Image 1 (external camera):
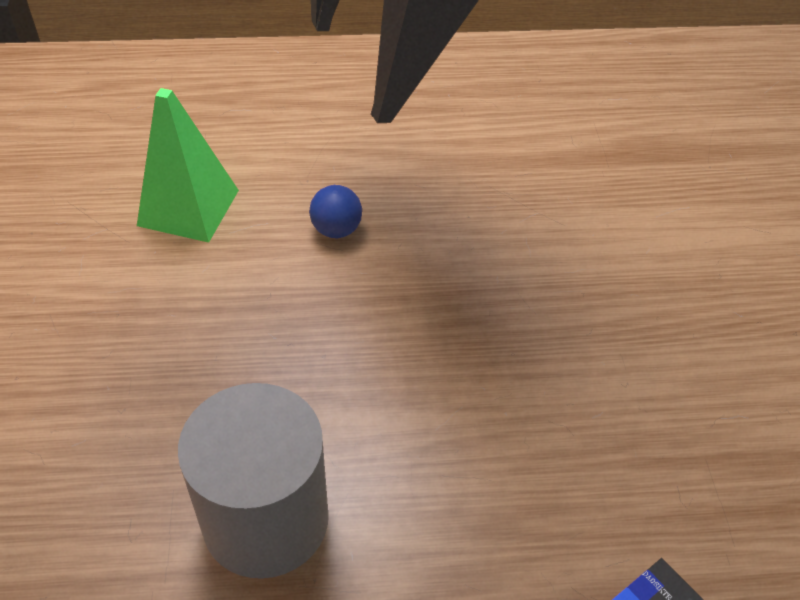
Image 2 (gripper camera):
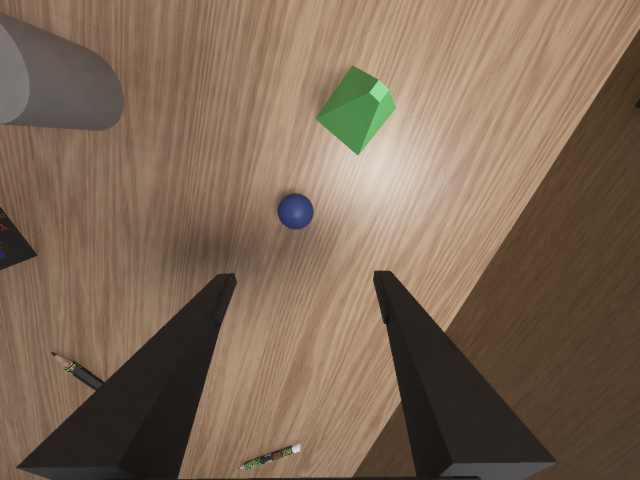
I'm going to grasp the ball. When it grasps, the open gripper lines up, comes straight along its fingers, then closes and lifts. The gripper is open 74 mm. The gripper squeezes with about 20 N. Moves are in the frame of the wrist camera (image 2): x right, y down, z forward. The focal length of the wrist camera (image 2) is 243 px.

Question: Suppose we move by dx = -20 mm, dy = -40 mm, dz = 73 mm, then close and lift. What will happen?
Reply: It's held firmly, and lifts cleanly.

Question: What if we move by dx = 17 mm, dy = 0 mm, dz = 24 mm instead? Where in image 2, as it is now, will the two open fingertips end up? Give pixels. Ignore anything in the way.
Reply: [275, 271] and [391, 269]

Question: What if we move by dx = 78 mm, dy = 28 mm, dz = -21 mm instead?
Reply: [393, 346] and [558, 344]

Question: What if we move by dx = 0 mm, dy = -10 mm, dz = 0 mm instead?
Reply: [236, 258] and [373, 255]

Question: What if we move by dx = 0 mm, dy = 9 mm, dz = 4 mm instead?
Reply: [239, 291] and [372, 289]
